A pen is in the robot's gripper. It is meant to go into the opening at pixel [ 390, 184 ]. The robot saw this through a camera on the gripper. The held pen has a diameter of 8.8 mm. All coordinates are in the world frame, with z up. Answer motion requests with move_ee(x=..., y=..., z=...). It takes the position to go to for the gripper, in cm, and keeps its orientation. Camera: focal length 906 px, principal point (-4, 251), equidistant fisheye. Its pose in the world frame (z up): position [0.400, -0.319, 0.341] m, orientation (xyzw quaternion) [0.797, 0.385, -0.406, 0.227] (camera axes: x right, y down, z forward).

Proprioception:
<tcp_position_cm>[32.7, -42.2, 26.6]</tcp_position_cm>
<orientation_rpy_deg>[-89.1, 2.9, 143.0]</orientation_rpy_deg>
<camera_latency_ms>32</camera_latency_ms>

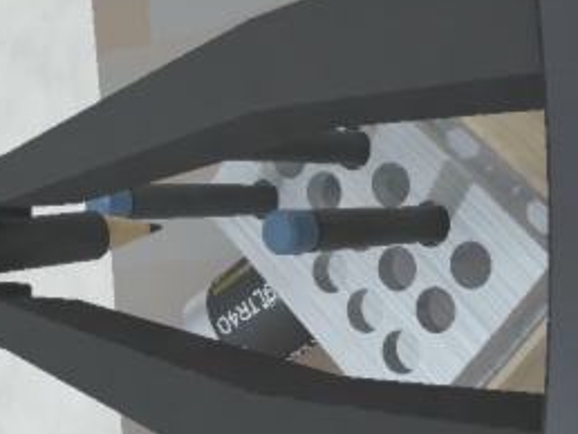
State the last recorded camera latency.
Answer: 32 ms
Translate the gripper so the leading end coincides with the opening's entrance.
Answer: move_ee(x=32.1, y=-41.6, z=18.4)
